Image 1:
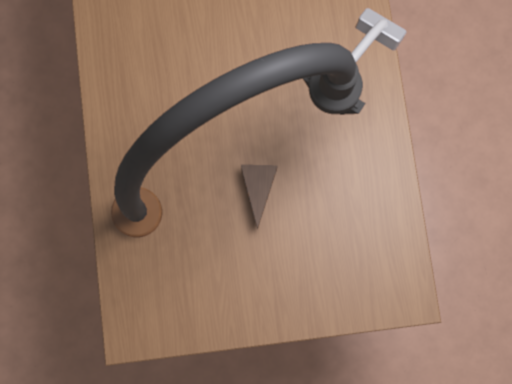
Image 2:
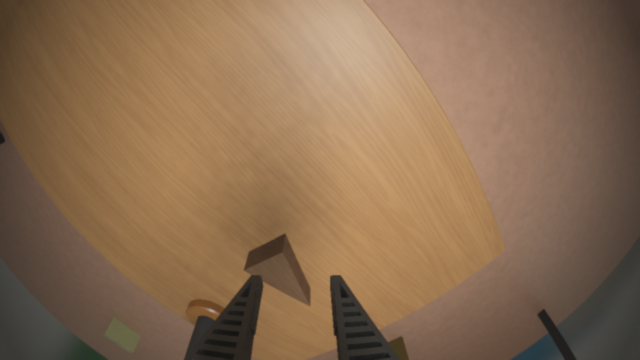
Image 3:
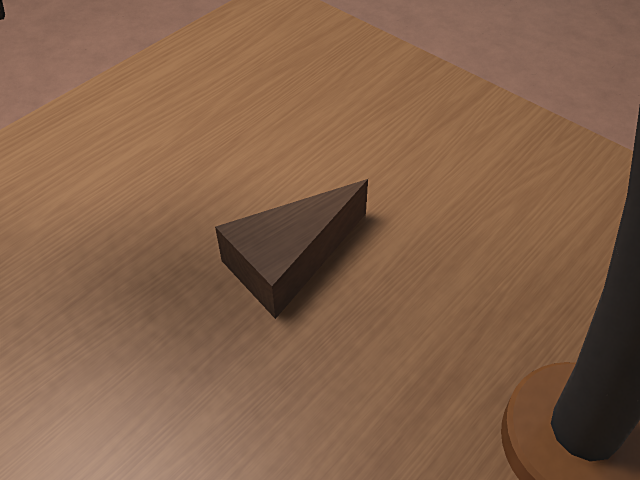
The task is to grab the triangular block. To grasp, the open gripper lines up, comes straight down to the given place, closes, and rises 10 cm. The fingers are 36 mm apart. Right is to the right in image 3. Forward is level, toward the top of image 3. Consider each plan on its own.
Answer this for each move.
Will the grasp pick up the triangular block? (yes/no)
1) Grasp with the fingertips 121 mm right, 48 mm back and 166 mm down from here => no
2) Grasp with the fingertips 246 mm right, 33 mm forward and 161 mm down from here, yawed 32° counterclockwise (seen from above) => no
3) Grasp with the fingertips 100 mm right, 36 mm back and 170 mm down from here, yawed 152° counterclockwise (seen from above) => no
